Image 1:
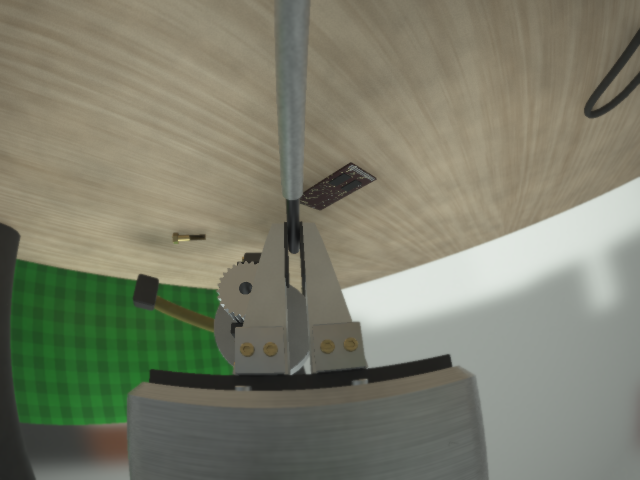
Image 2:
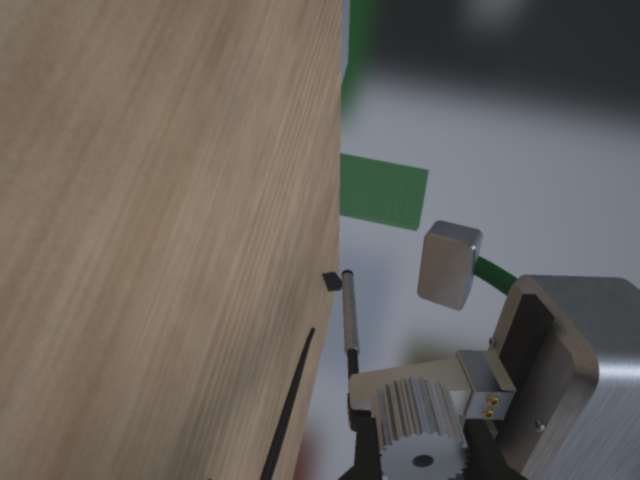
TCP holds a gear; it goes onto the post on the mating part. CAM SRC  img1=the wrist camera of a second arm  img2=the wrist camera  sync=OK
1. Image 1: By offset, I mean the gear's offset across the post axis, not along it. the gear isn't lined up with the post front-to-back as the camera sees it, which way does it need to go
back, away from the camera
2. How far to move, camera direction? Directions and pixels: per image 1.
11.8 mm away from the camera.
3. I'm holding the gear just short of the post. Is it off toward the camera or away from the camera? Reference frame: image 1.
It's off toward the camera.
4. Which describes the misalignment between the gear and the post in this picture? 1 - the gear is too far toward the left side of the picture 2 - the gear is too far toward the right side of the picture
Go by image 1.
1
